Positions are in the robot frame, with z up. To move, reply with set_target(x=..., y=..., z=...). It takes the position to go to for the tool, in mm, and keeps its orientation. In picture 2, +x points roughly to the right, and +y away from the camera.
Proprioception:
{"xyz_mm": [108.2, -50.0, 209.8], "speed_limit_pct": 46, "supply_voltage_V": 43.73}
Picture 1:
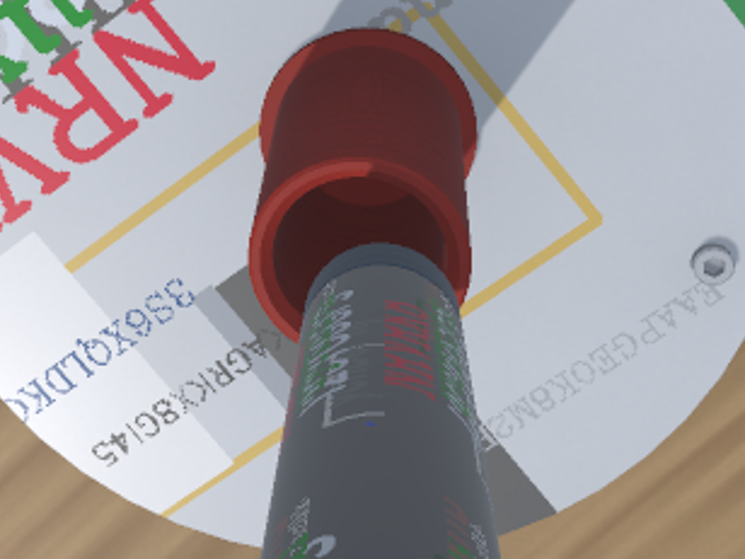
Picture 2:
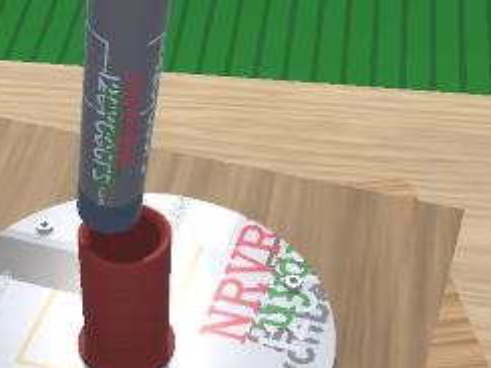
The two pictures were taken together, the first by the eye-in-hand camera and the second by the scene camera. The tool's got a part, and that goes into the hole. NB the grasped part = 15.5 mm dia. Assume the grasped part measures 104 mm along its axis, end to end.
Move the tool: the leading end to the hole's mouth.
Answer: set_target(x=111.9, y=-51.1, z=203.6)
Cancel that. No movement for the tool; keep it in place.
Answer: set_target(x=108.2, y=-50.0, z=209.8)
